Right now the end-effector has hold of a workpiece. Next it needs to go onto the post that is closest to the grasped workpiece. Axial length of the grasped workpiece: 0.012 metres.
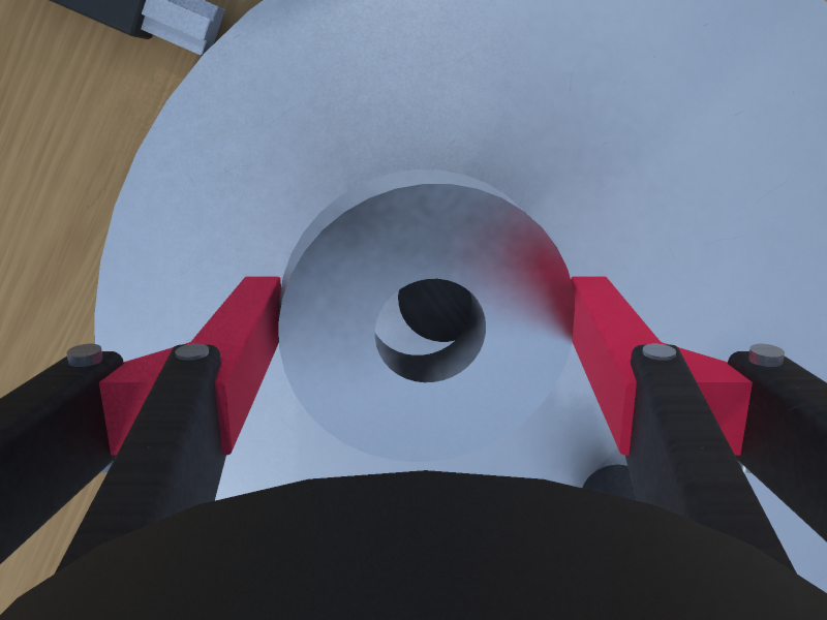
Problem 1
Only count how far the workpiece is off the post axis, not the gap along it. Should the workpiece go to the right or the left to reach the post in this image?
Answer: The right
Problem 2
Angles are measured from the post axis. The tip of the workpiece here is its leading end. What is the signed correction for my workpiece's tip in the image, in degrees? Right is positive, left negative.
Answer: 10°
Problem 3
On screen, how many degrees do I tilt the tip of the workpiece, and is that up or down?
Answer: 7°, down
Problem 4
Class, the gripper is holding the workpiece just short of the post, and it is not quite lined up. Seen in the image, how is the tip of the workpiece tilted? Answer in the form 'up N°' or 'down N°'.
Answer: up 7°
